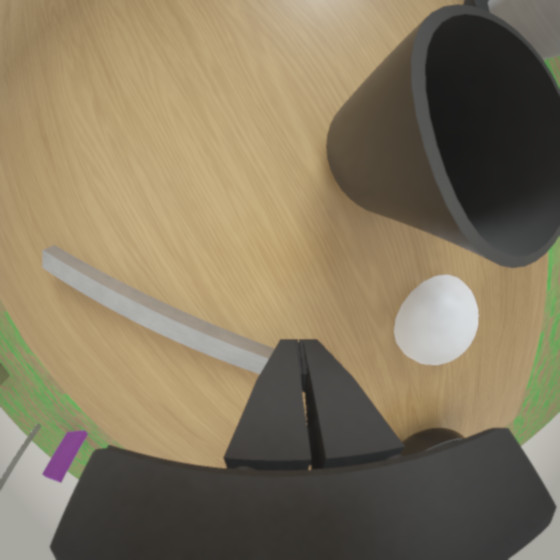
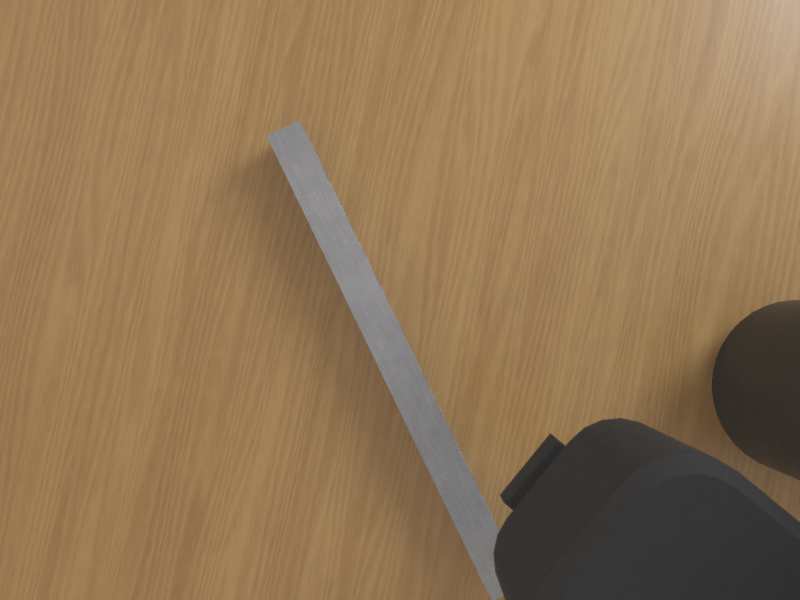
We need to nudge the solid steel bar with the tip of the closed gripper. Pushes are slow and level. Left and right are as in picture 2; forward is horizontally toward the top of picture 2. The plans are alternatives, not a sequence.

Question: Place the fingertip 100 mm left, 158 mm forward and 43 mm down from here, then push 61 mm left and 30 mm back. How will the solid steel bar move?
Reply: It slides, and turns counterclockwise by about 20° (seen from above).

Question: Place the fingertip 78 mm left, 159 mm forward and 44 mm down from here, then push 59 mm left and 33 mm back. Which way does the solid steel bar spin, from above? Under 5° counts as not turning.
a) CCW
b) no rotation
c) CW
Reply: a

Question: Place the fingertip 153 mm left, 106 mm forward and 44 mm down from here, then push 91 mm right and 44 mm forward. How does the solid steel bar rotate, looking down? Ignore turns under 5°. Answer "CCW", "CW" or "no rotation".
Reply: CW

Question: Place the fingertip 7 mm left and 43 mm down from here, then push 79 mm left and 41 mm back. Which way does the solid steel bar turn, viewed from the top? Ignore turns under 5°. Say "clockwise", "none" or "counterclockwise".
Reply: clockwise

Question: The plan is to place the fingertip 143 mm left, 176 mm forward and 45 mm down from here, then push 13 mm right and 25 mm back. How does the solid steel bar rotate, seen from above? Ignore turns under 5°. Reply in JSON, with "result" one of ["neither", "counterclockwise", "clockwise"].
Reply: {"result": "neither"}
